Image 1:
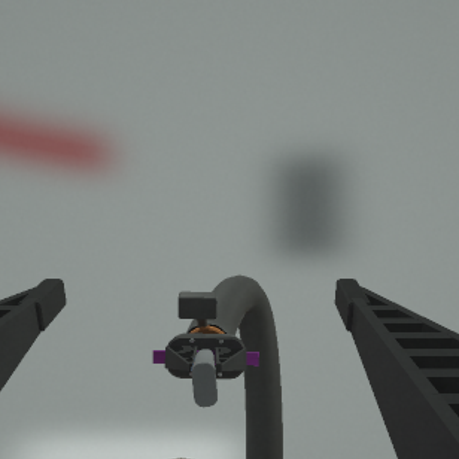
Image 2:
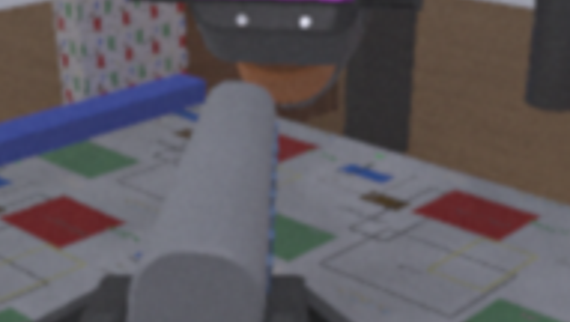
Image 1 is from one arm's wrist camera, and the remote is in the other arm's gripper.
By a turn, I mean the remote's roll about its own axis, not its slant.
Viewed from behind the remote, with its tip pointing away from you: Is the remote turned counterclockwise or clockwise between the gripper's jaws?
clockwise
